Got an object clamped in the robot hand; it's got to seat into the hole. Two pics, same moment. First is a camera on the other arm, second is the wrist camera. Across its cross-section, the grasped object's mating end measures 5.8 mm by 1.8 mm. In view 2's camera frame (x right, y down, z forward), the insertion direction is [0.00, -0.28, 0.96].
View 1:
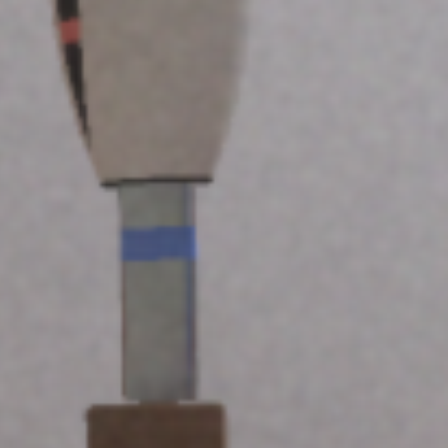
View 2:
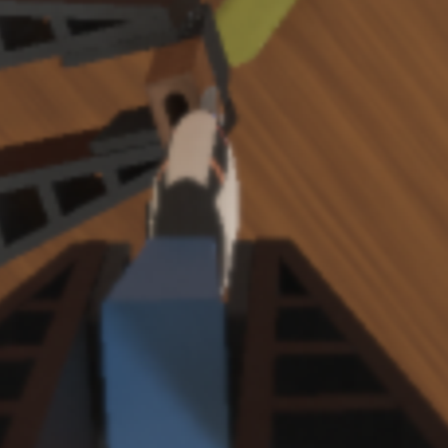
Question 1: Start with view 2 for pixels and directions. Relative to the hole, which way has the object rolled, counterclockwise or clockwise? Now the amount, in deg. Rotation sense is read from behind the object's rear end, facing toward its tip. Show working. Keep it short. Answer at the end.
Across its tip, its midline runs from [204, 111] to [221, 111]
Matched to the hole, that would run from [204, 113] to [220, 109]
So it's rolled about 15° clockwise
Final answer: Clockwise, 15 degrees
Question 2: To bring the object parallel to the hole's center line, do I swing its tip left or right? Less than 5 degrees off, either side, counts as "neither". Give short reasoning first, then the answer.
Tip at [212, 111]
50 mm back along its center line: [182, 286]
If it were straight, that would be at [181, 285]
The difference has a component of 2.0 px right
At about 12.54 px/mm, that's 2.0 / 12.54 = 0.2 mm
Its rear end leans asin(0.2 / 50) = 0° that way
Final answer: neither
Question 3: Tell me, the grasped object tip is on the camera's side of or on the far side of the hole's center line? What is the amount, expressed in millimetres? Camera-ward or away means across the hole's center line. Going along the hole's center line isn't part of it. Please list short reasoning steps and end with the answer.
View 2: tip at [212, 111], hole at [180, 120]
View 1: tip at [161, 401], hole at [157, 403]
Let g be the gap along the axis, d the offset away from view 2's camera, and s the offset to the right in view 2
s ≈ 3.2 mm
In view 2 it looks -1.7 mm out along the axis: 0.29 g + 0.96 d - 0.03 s = -1.7
In view 1 it looks 0.1 mm out along the axis: 1.0 g - 0.01 s = 0.1
Solving: g = 0.1 mm, d = -1.7 mm
Final answer: Camera's side, 1.7 mm
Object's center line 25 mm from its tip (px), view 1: [153, 53]
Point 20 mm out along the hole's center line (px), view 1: [150, 117]
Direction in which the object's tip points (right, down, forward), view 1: [0.02, 1.00, 0.06]
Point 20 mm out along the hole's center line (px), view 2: [166, 178]
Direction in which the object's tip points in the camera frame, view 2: [0.00, -0.28, 0.96]
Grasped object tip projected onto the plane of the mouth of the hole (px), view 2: [212, 111]
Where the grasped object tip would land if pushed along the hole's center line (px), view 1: [161, 403]
